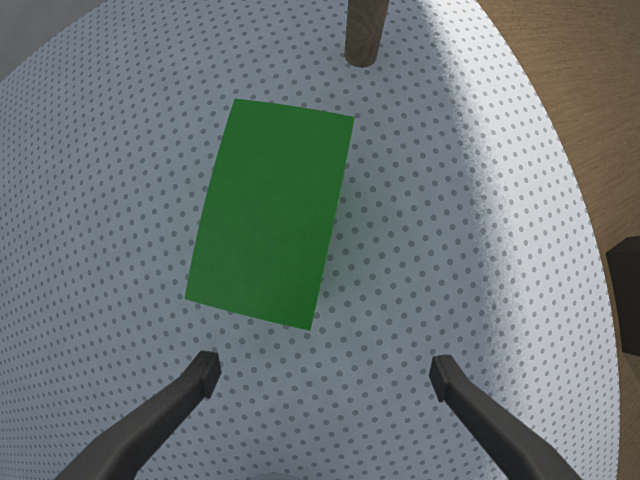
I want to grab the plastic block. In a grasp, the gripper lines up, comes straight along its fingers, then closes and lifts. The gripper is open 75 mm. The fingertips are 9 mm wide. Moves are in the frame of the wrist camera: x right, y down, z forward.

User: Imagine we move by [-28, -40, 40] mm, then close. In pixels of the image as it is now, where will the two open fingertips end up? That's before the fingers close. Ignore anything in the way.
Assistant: [187, 248] and [345, 250]

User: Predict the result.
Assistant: The fingers miss it, and close on air.
